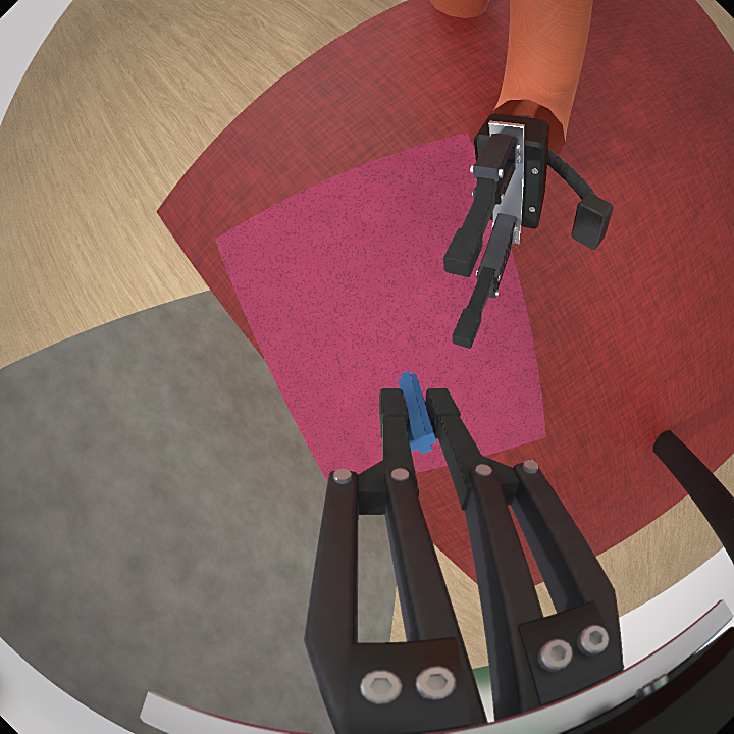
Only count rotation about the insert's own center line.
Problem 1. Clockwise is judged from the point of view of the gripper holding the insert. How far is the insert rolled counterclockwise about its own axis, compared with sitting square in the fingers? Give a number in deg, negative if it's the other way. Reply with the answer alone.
23.7
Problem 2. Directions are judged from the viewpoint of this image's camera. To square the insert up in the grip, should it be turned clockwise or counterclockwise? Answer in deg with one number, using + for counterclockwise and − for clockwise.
-23.7
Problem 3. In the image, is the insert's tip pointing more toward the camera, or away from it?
away
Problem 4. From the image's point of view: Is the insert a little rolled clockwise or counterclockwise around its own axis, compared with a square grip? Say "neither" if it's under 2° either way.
counterclockwise
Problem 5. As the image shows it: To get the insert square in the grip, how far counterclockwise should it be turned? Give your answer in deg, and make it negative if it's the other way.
-23.7
